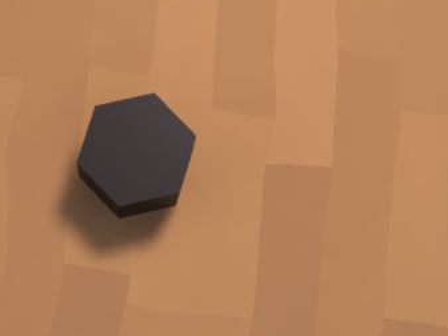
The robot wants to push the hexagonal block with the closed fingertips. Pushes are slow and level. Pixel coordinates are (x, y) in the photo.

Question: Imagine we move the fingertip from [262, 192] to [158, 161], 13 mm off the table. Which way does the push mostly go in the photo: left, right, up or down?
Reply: left

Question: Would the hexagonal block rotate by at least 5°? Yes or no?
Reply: No
